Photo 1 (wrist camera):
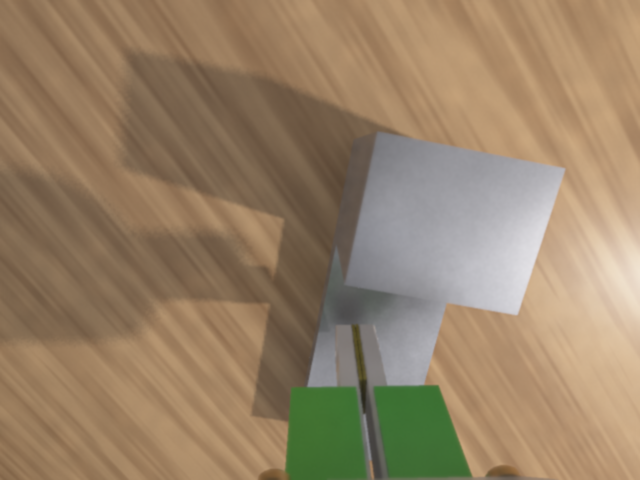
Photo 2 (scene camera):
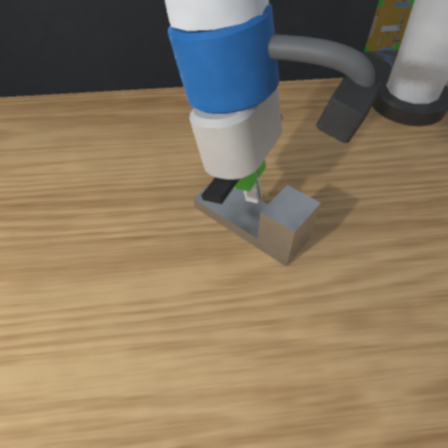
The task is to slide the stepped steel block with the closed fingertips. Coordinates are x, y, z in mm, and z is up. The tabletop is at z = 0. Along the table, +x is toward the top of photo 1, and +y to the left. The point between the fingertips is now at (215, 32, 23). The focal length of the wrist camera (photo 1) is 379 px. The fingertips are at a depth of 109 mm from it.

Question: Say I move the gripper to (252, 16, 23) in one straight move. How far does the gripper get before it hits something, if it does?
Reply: About 19 mm
